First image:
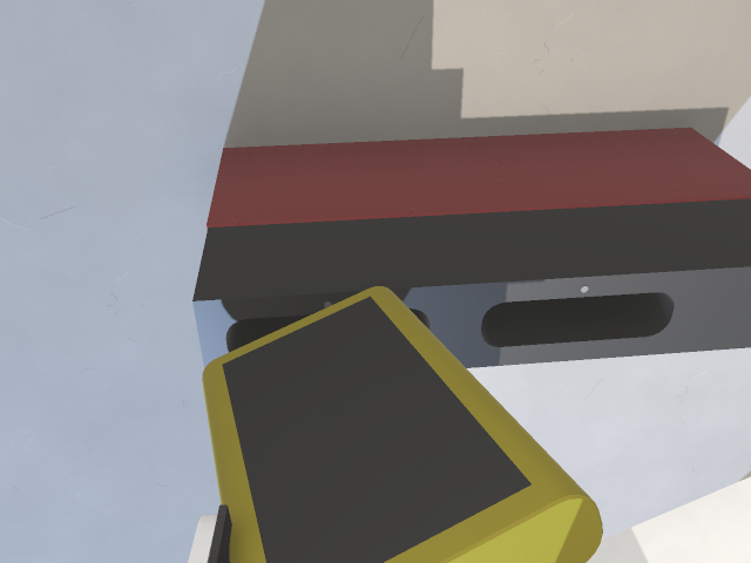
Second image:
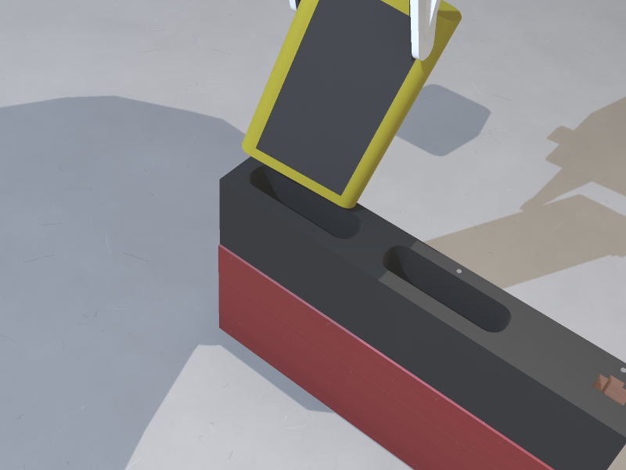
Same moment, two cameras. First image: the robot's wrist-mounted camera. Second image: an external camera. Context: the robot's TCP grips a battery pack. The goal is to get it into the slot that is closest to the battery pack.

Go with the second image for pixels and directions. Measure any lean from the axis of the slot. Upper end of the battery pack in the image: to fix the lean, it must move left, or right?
left

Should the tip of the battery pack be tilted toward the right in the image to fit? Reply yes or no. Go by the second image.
yes

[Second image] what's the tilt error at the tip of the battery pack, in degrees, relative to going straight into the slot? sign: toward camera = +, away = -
+4°

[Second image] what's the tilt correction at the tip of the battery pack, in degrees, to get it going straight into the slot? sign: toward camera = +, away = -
-4°

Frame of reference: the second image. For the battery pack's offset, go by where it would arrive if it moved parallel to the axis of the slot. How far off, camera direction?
8 mm too far from the camera.

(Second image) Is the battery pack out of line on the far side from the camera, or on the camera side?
On the far side from the camera, 8 mm.

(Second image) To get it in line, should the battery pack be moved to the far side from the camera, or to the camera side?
To the camera side, 8 mm.

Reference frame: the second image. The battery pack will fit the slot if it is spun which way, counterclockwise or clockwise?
clockwise

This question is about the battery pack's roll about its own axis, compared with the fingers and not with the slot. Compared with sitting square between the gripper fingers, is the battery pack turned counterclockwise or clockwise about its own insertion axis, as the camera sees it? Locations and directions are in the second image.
Counterclockwise

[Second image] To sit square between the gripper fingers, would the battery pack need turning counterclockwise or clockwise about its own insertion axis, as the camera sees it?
Clockwise

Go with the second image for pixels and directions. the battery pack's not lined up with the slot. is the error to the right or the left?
to the left

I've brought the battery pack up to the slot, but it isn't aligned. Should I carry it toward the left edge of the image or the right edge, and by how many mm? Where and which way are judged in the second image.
The right edge, 3 mm

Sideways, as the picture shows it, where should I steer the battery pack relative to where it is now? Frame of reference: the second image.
Further right
